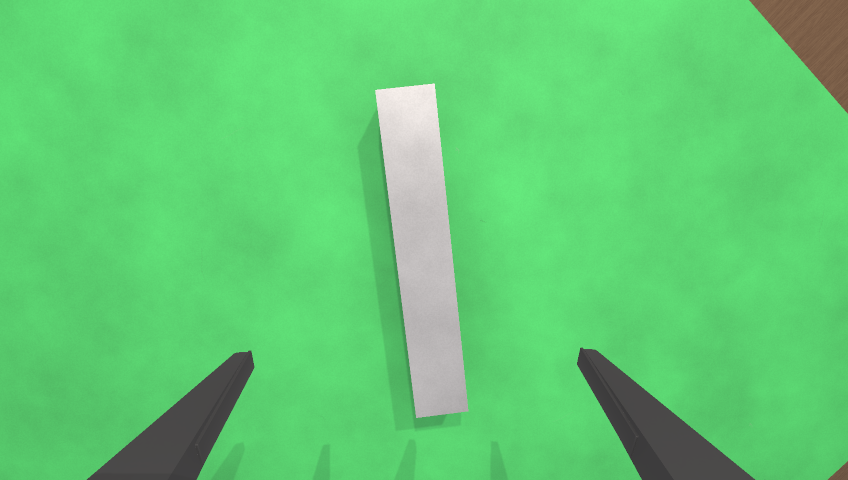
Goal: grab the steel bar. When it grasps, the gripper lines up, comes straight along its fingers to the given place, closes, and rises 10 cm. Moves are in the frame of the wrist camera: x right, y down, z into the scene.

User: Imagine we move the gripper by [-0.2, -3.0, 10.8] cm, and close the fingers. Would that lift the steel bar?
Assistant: Yes.

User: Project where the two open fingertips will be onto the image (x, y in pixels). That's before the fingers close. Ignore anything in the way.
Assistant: [333, 247] and [499, 247]

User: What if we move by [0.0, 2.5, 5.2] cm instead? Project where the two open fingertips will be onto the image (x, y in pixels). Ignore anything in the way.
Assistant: [307, 379] and [530, 377]

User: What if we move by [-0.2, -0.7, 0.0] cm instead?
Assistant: [246, 332] and [572, 330]

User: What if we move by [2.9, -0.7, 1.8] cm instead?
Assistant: [365, 320] and [642, 319]

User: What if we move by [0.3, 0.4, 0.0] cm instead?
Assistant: [264, 373] and [588, 370]

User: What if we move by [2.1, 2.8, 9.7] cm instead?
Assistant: [373, 355] and [547, 353]

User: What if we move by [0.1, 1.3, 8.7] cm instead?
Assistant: [330, 332] and [513, 331]

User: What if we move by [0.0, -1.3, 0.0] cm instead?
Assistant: [253, 312] and [578, 311]
